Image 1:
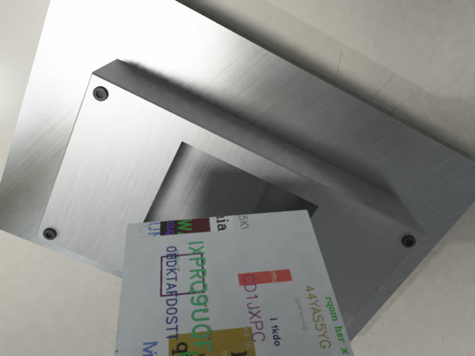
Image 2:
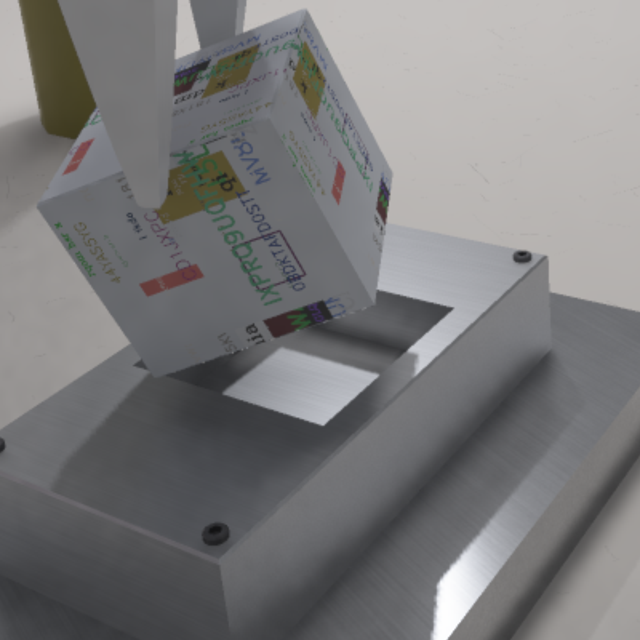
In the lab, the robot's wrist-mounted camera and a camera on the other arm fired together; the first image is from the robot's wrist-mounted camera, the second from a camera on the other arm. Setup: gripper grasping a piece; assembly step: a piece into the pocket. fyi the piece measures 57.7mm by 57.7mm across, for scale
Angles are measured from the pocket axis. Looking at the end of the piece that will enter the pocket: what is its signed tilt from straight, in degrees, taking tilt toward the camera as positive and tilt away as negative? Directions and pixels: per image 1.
19°

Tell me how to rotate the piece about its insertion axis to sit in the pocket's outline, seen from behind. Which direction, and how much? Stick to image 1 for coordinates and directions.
Clockwise, 27 degrees

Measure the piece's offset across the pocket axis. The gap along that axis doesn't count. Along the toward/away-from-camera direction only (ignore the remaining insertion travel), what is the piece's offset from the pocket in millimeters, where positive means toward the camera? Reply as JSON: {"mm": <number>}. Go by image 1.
{"mm": -1.6}

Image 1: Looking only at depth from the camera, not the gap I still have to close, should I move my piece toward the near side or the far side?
Toward the near side.

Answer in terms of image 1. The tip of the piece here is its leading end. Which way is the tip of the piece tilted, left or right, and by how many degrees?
Left, 10 degrees

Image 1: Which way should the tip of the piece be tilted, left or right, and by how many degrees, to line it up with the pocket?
Right, 10 degrees

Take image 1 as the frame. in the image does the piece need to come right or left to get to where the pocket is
left

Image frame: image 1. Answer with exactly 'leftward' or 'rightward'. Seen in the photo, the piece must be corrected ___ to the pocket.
leftward
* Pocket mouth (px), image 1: (218, 232)
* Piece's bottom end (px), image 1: (219, 265)
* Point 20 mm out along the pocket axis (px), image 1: (215, 262)
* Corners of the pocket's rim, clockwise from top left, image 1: (181, 141), (319, 206), (249, 307), (126, 257)
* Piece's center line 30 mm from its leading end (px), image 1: (228, 346)
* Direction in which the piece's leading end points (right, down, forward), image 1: [-0.11, -0.70, 0.70]
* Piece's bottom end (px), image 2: (282, 271)
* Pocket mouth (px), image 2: (298, 335)
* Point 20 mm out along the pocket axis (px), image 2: (289, 266)
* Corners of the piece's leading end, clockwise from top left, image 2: (205, 242), (393, 175), (375, 306), (155, 379)
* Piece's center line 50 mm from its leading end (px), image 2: (185, 109)
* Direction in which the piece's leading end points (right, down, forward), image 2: [0.40, 0.81, 0.43]
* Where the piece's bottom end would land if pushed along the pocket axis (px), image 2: (290, 339)
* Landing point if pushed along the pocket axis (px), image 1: (222, 236)
